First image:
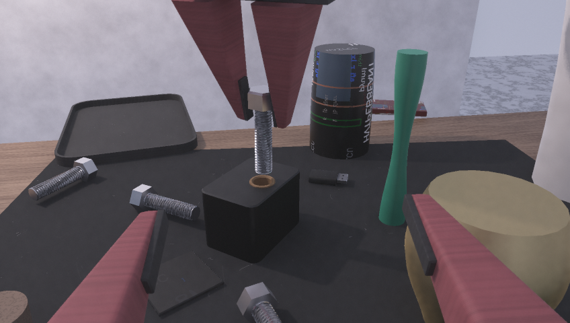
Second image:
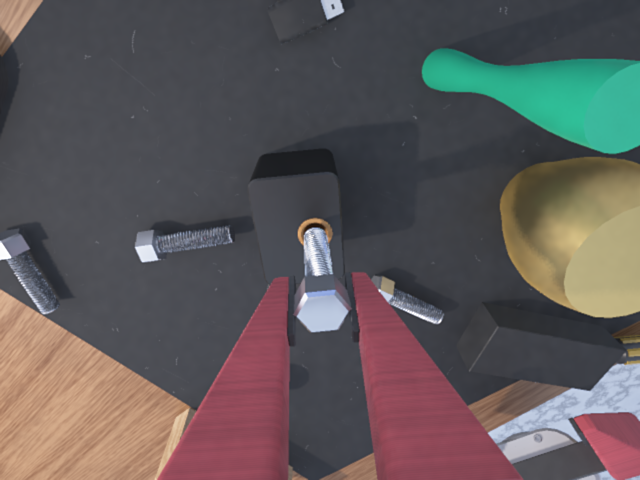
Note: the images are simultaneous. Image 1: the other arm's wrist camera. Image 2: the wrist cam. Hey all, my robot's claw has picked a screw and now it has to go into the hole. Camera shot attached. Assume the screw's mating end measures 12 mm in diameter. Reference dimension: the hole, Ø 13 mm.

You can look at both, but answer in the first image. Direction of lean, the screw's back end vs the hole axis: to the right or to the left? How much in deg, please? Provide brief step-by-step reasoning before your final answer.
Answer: Leading end at (263, 171)
50 mm back along its center line: (263, 101)
If it were straight, that would be at (261, 101)
The difference has a component of 1.3 px to the right
At about 1.56 px/mm, that's 1.3 / 1.56 = 0.8 mm
Its back end leans asin(0.8 / 50) = 1° that way, so its leading end points to the left
Final answer: 1° right
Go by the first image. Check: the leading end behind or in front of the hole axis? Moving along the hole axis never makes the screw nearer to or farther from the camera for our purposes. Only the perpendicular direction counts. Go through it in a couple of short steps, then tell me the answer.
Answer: The first image: leading end at (263, 171), hole at (262, 180)
The second image: leading end at (315, 237), hole at (315, 234)
Let g be the gap along the axis, d the offset away from the first image's camera, and s the offset to the right in the first image
s ≈ 1.1 mm
In the first image it looks 6.5 mm out along the axis: 0.88 g + 0.47 d = 6.5
In the second image it looks 1.6 mm out along the axis: 0.47 g - 0.71 d - 0.52 s = 1.6
Solving: g = 6.7 mm, d = 1.4 mm
Final answer: Behind
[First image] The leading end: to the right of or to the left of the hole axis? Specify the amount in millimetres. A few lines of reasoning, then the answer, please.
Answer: Leading end at (263, 171), hole at (262, 180)
Gap along the axis ≈ 6.6 mm
Pushed straight in, it lands at (263, 179)
Its miss has a component of 1.6 px to the right
Scale that way ≈ 1.44 px/mm
Offset = 1.6 / 1.44 = 1.1 mm
Final answer: 1.1 mm right
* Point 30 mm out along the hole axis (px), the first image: (261, 140)
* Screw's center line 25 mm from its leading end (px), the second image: (318, 264)
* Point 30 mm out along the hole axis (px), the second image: (316, 265)
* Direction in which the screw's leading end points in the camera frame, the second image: [-0.06, -0.48, 0.87]
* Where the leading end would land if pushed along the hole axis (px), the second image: (315, 231)
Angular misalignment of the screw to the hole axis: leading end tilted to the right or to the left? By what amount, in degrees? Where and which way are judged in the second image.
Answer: 1° left
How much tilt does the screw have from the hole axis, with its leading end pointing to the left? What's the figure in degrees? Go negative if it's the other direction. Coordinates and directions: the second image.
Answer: 1
